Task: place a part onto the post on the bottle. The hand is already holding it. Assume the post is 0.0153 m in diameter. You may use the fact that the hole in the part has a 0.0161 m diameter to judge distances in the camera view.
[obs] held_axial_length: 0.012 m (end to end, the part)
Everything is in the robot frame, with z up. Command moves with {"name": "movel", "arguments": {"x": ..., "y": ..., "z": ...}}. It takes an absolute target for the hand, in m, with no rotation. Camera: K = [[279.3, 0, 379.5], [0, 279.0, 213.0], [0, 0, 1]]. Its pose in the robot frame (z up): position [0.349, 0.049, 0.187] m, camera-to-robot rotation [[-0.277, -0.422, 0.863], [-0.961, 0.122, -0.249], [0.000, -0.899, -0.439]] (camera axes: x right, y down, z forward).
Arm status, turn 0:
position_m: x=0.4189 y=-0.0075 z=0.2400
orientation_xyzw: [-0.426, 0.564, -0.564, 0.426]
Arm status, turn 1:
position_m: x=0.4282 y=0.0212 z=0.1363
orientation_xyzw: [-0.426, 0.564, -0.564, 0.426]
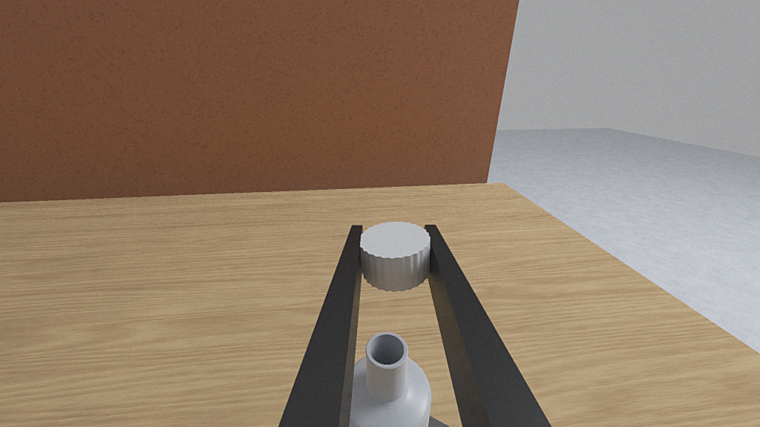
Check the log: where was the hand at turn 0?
x=0.4189 y=-0.0075 z=0.2400
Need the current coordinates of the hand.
x=0.4282 y=0.0212 z=0.1363
